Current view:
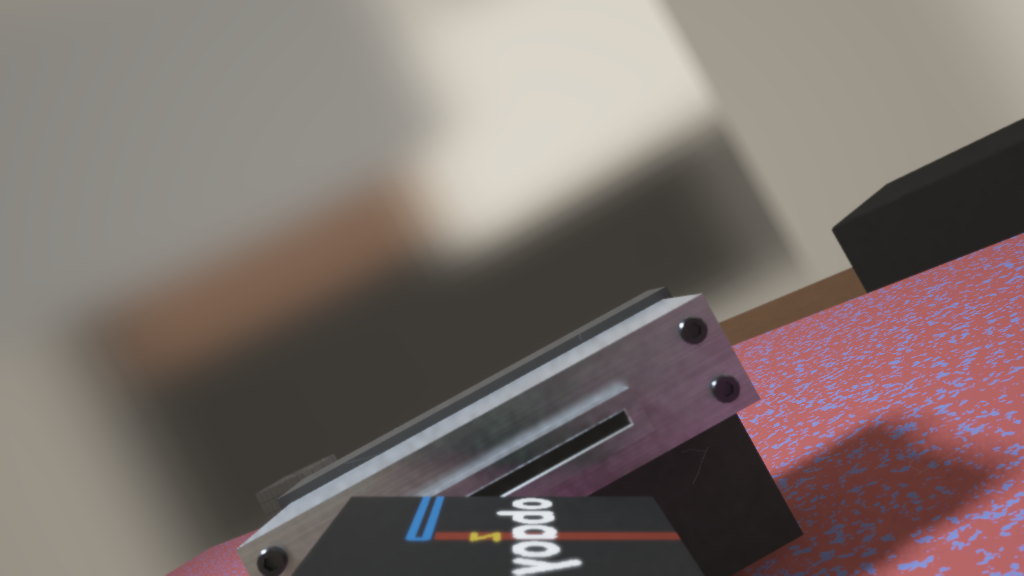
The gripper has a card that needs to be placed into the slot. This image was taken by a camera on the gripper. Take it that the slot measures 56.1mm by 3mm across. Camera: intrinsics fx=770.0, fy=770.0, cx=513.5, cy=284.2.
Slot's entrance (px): (501, 487)
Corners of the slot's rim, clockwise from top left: (369, 551), (624, 410), (631, 423), (377, 565)
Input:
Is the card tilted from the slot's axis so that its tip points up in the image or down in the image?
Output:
Up
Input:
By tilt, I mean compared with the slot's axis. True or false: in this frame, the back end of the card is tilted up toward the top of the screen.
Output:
False
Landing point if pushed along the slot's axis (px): (502, 485)
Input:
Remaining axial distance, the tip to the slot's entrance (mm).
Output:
Hard to tell from nearly end-on: probably 0 to 16 mm. A look from the side would settle it.
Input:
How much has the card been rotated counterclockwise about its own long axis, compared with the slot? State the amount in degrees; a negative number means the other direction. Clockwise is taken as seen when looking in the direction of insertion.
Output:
-29
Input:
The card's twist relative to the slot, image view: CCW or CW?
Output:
CW
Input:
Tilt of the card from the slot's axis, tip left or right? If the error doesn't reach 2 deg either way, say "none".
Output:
none
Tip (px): (502, 498)
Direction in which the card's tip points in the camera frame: [0.00, 0.00, 1.00]
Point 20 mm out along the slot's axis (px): (501, 512)
